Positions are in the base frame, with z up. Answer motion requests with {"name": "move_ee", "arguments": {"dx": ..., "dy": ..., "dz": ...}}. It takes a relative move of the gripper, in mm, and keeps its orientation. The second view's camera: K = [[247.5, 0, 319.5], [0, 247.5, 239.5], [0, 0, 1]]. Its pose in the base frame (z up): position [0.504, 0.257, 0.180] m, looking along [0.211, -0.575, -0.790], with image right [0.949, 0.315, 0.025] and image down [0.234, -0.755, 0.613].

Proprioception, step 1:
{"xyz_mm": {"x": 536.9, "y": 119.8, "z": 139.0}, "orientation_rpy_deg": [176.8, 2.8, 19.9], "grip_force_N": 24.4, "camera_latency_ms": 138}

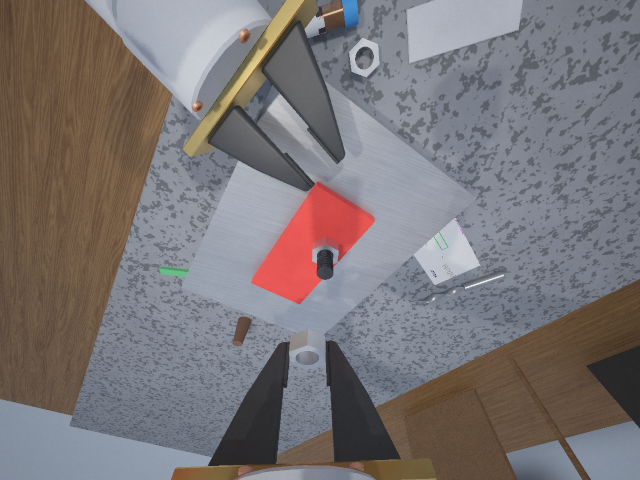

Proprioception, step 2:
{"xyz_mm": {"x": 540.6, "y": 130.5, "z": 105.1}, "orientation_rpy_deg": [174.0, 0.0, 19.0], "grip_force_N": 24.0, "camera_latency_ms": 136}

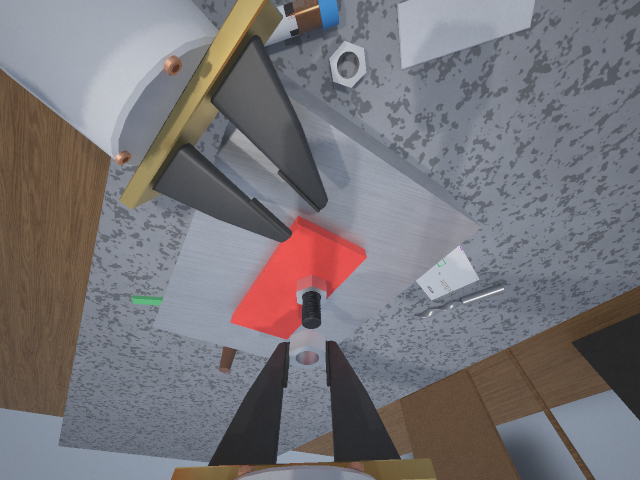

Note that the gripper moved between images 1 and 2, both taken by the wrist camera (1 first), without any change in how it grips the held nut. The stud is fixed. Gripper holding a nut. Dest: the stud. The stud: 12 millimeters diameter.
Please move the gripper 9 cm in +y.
{"name": "move_ee", "arguments": {"dx": 0.0, "dy": 90.0, "dz": 0.0}}
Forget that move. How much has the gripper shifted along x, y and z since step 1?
{"x": 3.7, "y": 10.7, "z": -33.9}
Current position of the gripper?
{"x": 540.6, "y": 130.5, "z": 105.1}
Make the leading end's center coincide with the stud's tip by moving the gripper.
{"name": "move_ee", "arguments": {"dx": 0.9, "dy": 4.3, "dz": -8.9}}
